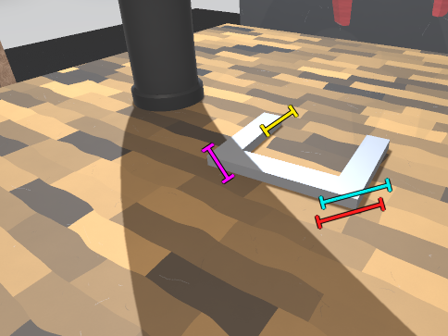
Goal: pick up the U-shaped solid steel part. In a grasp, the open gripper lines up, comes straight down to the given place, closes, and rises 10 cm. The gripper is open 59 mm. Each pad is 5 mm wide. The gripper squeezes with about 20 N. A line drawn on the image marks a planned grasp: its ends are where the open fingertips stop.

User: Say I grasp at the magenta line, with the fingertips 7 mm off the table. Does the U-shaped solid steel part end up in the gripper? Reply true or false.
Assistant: false
